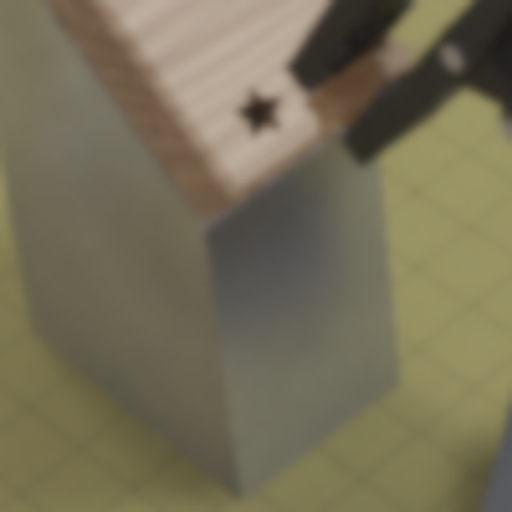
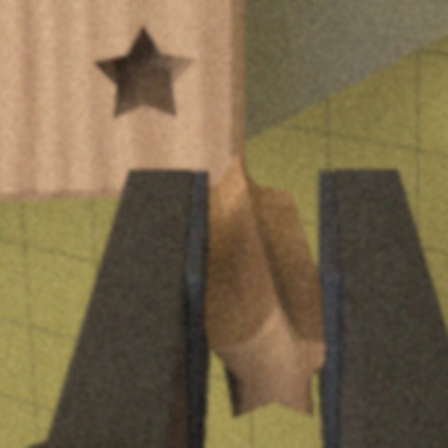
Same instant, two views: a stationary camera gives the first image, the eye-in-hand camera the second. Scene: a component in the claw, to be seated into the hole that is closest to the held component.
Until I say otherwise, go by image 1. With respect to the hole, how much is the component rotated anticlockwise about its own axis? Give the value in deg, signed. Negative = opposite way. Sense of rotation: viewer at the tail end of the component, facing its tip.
-1.9
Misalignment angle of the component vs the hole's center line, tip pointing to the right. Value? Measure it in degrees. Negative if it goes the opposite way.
-0.7
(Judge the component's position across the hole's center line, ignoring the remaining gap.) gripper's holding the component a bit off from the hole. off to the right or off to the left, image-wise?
to the right
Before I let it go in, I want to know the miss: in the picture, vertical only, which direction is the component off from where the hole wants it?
Down
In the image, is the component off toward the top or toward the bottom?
Bottom
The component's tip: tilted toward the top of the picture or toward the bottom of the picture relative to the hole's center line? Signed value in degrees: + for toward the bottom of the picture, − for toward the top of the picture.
-1.0
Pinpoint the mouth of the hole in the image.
[260, 112]
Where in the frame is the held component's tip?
[326, 108]
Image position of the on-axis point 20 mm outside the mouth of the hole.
[297, 81]
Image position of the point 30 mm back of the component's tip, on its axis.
[391, 61]
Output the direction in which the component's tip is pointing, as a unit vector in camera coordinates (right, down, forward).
[-0.37, 0.32, 0.87]
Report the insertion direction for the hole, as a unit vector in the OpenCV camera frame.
[-0.35, 0.34, 0.87]
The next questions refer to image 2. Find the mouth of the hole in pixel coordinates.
[144, 76]
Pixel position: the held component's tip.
[235, 206]
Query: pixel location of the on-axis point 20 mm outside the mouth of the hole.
[150, 144]
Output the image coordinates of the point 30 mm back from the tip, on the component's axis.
[273, 357]
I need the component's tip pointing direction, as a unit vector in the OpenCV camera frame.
[-0.11, -0.32, 0.94]
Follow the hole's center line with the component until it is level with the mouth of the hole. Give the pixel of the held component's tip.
[214, 101]
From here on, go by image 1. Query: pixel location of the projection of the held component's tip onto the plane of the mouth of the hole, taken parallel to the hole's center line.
[271, 152]
